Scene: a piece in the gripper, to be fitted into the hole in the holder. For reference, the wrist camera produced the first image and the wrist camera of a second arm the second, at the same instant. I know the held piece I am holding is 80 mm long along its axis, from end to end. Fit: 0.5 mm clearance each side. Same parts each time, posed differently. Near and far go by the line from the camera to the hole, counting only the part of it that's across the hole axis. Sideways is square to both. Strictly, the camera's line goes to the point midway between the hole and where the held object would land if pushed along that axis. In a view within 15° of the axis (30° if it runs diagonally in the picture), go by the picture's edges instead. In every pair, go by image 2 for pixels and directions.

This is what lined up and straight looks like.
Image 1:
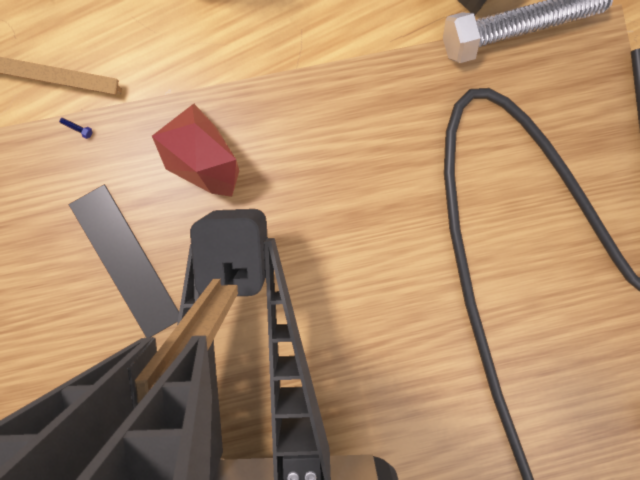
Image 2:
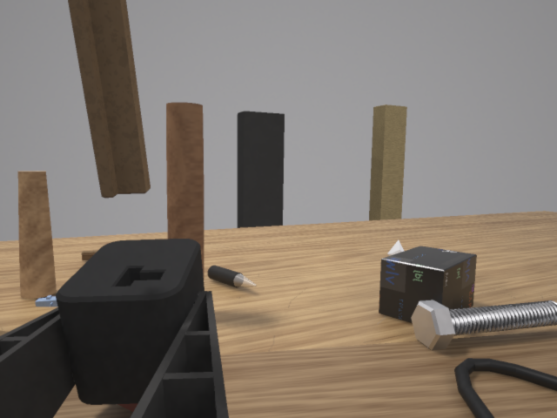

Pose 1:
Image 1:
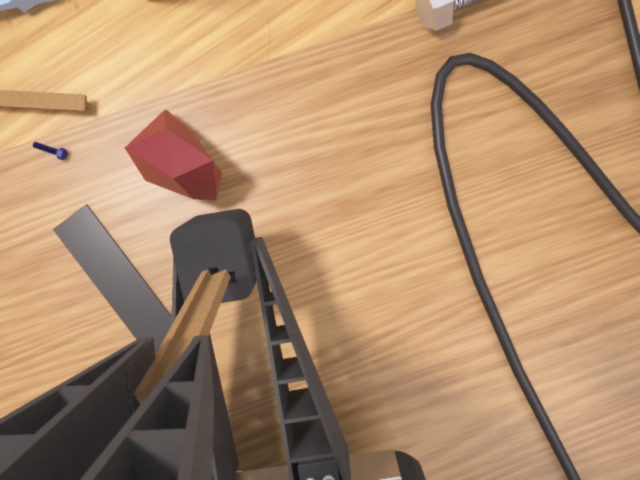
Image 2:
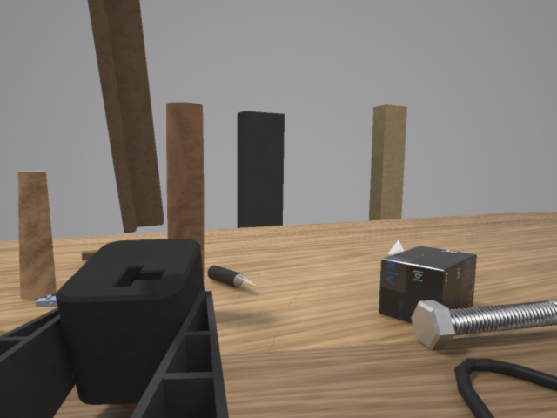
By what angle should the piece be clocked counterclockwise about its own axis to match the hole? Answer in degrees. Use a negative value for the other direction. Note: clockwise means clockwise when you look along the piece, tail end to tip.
-13
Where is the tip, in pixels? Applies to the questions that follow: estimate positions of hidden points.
(145, 224)

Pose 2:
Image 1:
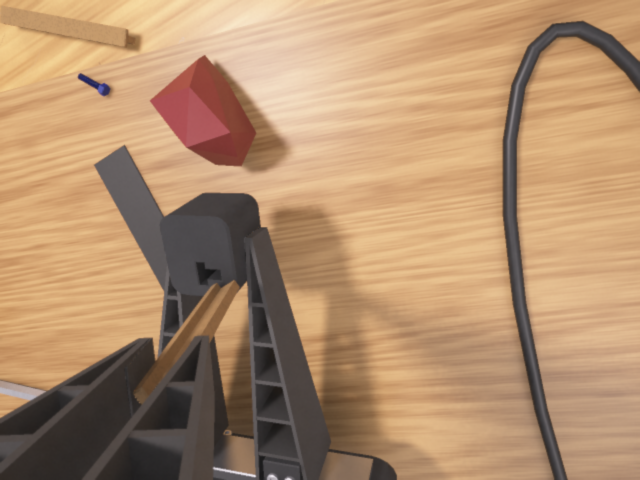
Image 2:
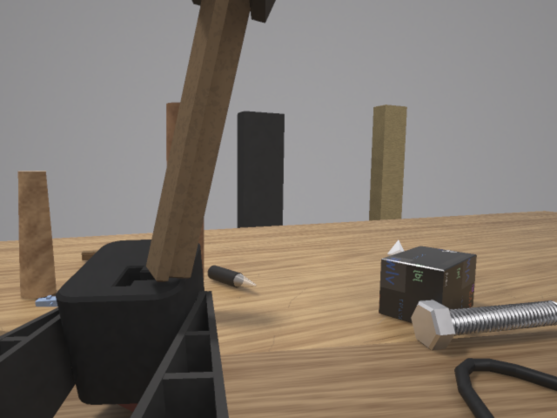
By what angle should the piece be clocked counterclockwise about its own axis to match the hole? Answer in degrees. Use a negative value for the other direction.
-30
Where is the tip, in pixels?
(169, 275)

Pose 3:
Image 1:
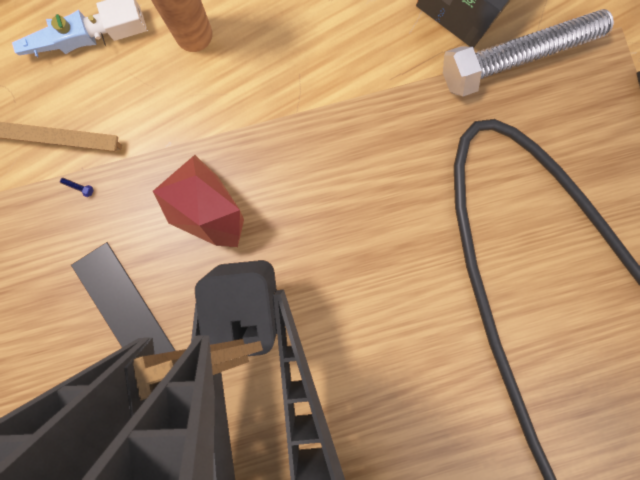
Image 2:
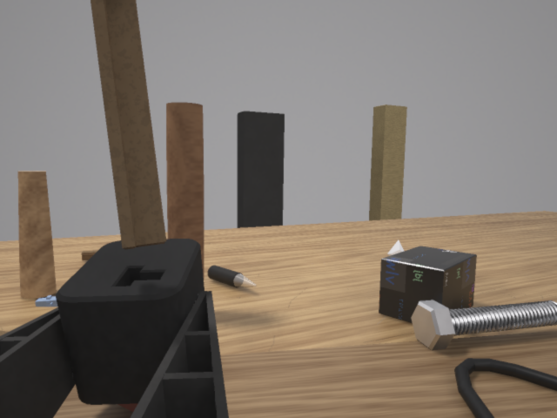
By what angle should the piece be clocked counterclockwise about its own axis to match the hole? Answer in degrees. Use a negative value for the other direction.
-13
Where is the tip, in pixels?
(146, 245)

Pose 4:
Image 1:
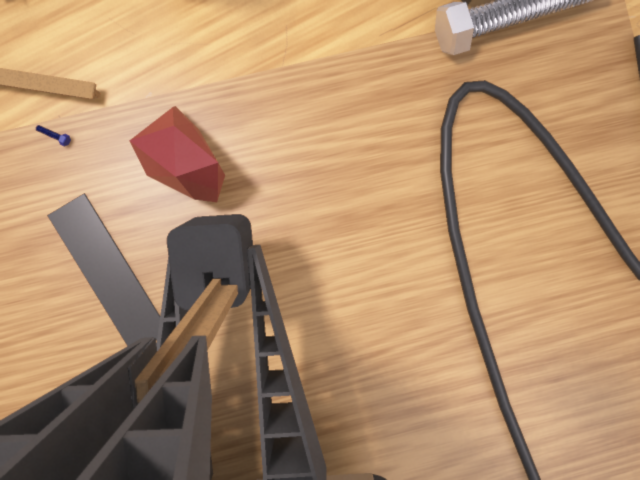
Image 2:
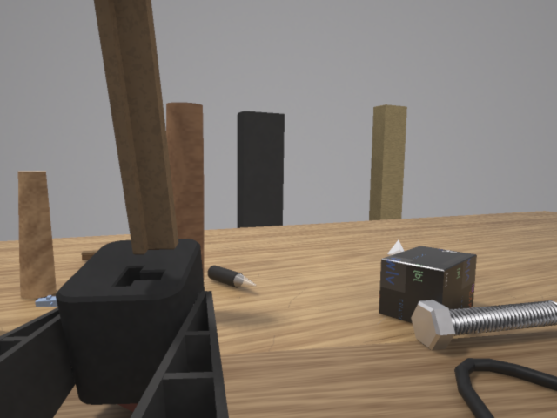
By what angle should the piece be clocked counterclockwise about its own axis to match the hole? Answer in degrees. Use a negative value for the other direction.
2
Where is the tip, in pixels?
(158, 247)

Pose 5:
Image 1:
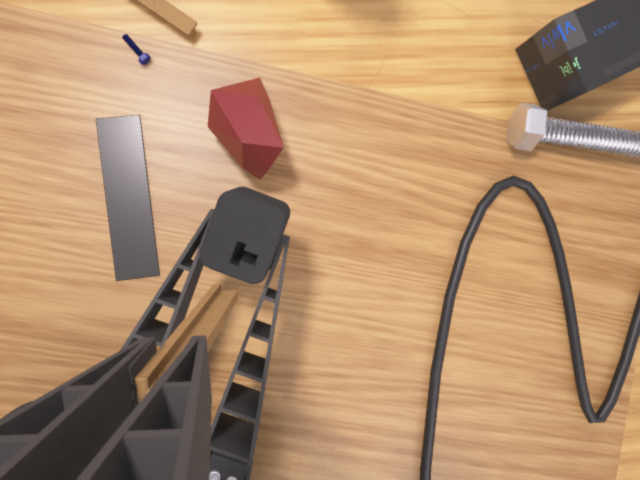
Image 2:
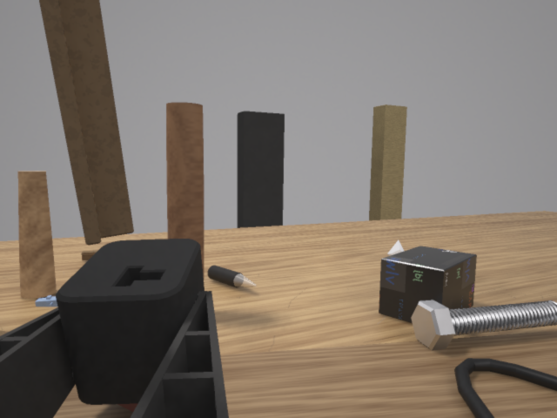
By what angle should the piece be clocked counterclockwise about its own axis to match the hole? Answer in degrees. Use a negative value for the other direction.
-23
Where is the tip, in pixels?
(110, 234)
